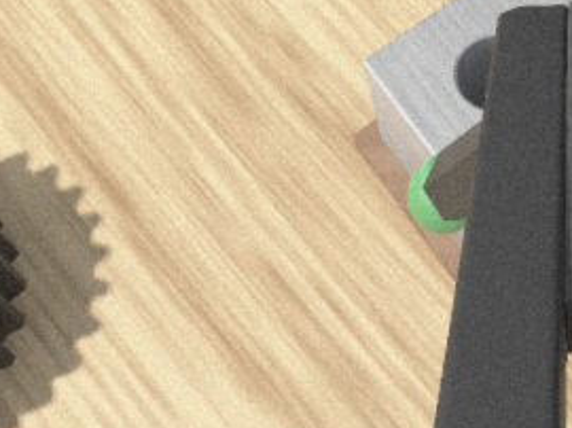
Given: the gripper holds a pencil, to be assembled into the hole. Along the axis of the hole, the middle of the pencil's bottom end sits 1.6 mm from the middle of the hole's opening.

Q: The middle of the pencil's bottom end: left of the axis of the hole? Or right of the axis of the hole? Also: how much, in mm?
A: Left, 9.8 mm

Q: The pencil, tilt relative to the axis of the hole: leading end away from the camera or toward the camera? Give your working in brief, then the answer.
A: Leading end at x=441, y=196
10 mm back along its center line: x=461, y=184
If it were straight, that would be at x=437, y=171
The difference has a component of 14.9 px toward the camera
At about 7.33 px/mm, that's 14.9 / 7.33 = 2.0 mm
Its top leans asin(2.0 / 10) = 12° that way, so its leading end points away from the camera
=> Away

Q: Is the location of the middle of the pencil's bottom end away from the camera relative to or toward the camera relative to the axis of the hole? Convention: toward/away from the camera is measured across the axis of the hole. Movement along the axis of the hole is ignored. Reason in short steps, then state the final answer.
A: Leading end at x=441, y=196, hole at x=496, y=71
Gap along the axis ≈ 1.6 mm
Pushed straight in, it lands at x=442, y=200
Its miss has a component of 119.5 px toward the camera
Scale that way ≈ 6.69 px/mm
Offset = 119.5 / 6.69 = 17.9 mm
=> Toward

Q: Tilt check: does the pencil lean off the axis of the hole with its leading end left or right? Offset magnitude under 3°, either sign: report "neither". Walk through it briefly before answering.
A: Leading end at x=441, y=196
10 mm back along its center line: x=461, y=184
If it were straight, that would be at x=437, y=171
The difference has a component of 22.7 px right
At about 7.68 px/mm, that's 22.7 / 7.68 = 3.0 mm
Its top leans asin(3.0 / 10) = 17° that way, so its leading end points left
=> Left
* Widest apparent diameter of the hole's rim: 81 px
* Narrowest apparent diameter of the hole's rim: 74 px
